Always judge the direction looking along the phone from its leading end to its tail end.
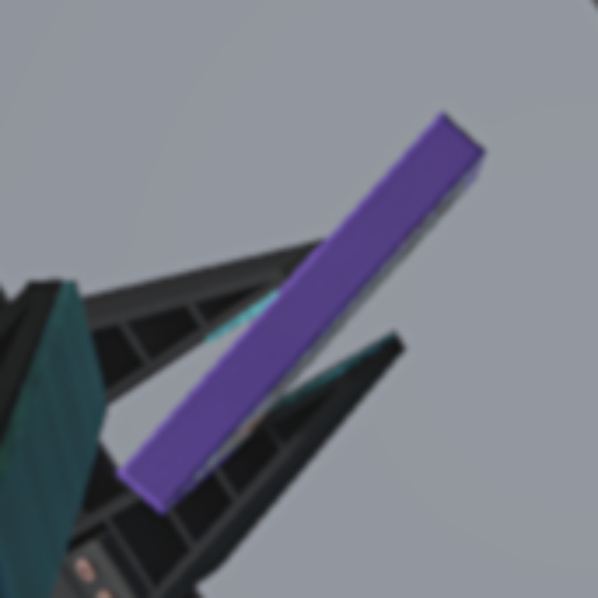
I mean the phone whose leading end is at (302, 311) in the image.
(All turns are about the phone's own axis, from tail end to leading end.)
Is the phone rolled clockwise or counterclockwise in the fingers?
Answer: Counterclockwise
